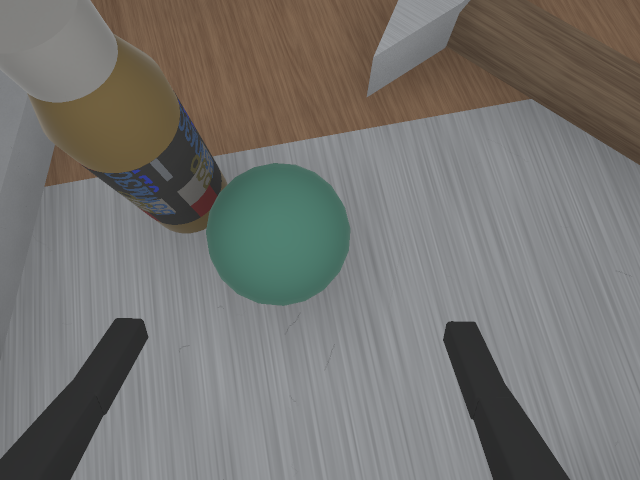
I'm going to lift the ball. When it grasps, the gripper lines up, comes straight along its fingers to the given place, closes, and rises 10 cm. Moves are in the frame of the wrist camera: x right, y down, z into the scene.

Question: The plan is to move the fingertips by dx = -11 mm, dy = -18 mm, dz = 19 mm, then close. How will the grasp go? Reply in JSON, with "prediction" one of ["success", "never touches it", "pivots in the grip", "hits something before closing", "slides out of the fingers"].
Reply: {"prediction": "slides out of the fingers"}
